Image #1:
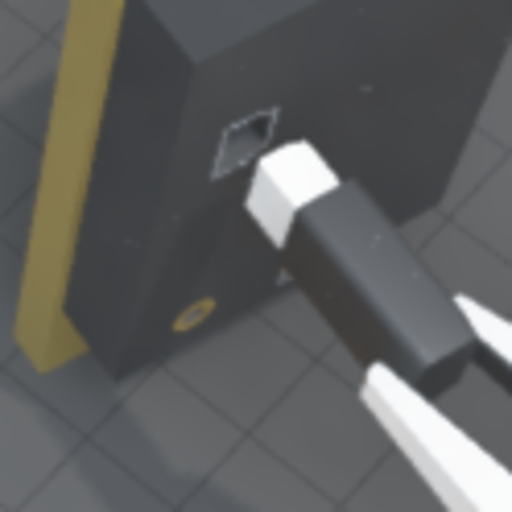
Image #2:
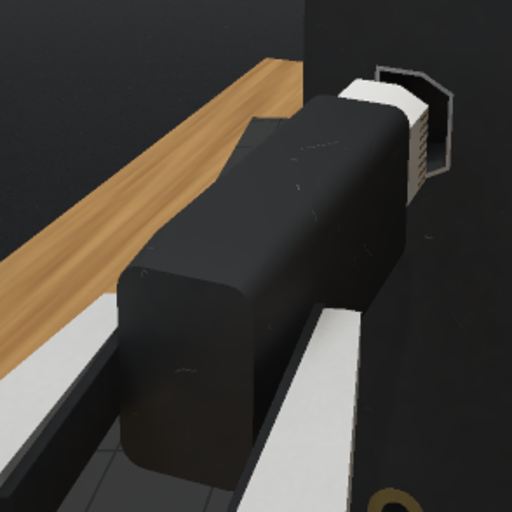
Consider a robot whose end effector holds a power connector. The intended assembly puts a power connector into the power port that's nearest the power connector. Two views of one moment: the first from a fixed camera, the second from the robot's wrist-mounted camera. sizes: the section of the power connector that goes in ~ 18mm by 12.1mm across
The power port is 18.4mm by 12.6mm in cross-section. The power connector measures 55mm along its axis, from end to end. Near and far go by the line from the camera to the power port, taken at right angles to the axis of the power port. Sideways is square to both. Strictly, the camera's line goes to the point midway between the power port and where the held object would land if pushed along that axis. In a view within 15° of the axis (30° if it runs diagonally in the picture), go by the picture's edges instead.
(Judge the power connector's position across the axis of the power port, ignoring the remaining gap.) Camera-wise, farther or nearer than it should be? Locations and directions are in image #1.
Nearer
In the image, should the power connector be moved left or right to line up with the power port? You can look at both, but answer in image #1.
Left
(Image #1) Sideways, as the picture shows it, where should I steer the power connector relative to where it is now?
Further left
